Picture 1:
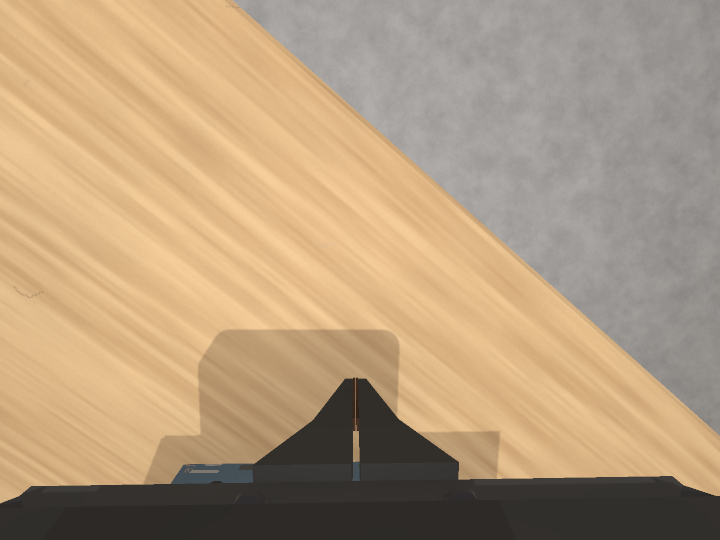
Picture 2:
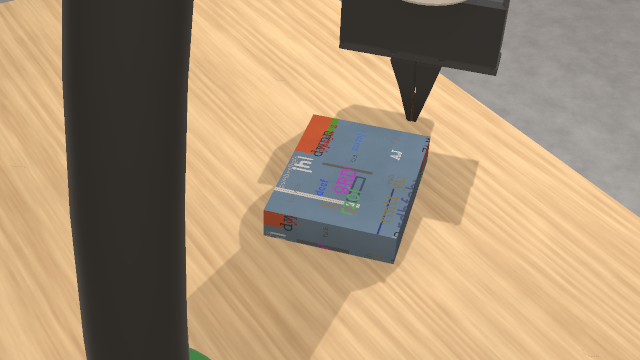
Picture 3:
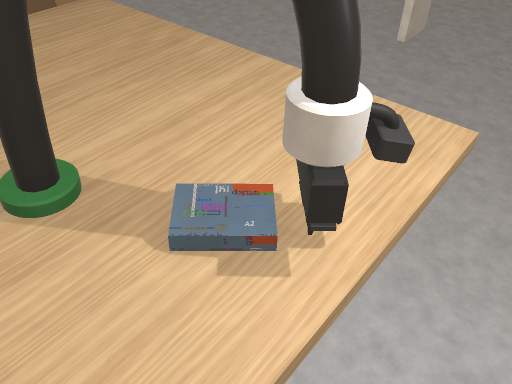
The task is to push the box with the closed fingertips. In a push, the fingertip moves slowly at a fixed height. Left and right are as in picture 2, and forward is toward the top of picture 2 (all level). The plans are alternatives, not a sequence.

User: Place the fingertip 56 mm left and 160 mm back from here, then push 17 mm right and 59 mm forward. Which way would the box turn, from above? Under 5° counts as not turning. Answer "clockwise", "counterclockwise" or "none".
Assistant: counterclockwise

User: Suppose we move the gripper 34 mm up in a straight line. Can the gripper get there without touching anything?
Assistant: Yes

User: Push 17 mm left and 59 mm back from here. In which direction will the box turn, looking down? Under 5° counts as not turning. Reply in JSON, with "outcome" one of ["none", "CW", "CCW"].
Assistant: {"outcome": "CW"}

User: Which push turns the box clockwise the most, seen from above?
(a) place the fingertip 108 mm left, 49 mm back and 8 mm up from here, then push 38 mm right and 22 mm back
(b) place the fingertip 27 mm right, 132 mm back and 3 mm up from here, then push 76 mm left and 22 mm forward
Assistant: (b)

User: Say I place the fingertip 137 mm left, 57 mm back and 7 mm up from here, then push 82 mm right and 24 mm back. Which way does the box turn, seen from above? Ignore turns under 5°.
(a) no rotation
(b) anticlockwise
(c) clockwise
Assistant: a

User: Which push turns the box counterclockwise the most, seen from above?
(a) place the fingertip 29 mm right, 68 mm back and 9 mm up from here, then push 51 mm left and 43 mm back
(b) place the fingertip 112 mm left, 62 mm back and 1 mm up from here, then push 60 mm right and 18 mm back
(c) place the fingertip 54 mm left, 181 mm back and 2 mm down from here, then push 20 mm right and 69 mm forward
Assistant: (c)

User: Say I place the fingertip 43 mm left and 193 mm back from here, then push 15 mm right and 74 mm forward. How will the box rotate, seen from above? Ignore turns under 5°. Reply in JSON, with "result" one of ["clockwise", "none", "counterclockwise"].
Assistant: {"result": "counterclockwise"}

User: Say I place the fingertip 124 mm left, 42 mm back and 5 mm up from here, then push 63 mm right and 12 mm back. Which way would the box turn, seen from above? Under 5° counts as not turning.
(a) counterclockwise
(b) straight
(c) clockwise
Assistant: c

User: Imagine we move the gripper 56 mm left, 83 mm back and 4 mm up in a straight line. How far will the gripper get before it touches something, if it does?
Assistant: About 35 mm

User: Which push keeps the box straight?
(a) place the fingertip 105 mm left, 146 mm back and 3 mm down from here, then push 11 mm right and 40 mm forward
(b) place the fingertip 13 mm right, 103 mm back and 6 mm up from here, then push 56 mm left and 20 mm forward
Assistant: (b)

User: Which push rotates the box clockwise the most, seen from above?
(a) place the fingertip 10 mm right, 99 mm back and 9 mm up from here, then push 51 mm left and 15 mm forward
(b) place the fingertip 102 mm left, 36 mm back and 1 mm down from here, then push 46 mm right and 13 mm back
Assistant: (b)
